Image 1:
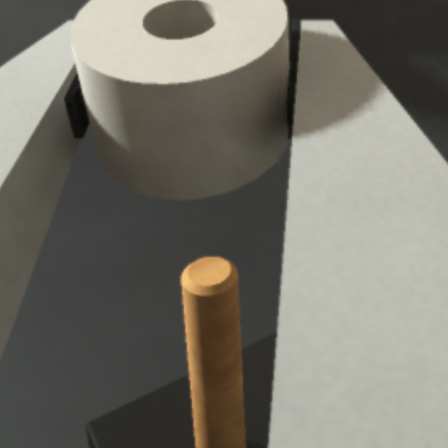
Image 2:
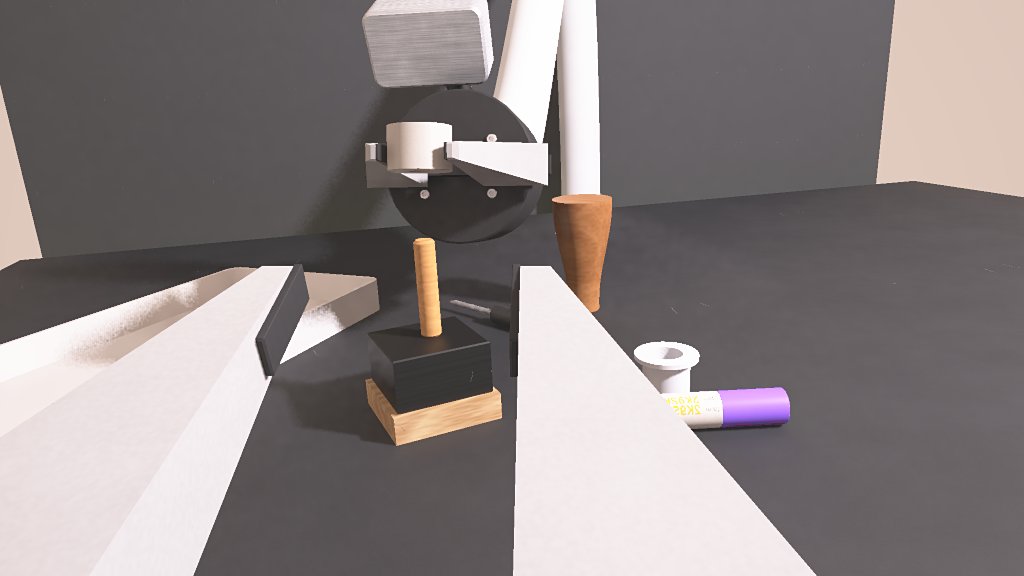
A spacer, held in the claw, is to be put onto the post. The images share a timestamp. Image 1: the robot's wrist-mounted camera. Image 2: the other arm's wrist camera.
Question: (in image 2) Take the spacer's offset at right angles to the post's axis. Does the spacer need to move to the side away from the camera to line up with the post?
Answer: No
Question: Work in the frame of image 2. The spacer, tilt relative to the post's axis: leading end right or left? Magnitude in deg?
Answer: 4° left
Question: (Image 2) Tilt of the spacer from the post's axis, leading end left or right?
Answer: Left
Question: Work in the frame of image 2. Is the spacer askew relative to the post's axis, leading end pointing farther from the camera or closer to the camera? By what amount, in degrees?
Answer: 10° closer
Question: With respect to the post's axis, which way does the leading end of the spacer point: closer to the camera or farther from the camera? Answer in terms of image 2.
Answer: Closer
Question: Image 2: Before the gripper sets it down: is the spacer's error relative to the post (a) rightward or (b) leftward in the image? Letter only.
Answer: a
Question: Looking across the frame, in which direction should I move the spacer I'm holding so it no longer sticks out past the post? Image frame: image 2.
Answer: To the left.
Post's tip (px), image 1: (209, 270)
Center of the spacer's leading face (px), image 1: (195, 130)
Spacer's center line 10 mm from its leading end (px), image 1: (187, 70)
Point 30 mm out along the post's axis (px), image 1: (197, 96)
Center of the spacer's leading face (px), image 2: (420, 171)
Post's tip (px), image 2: (423, 239)
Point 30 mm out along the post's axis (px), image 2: (417, 164)
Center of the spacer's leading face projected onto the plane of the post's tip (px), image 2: (425, 237)
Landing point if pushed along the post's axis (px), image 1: (206, 288)
